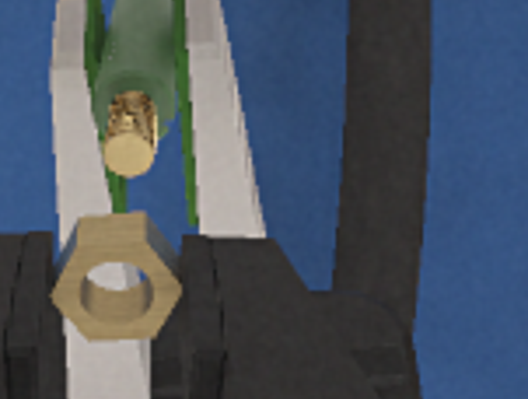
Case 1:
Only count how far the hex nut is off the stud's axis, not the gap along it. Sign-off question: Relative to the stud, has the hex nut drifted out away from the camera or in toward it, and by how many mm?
In toward the camera, 2.6 mm
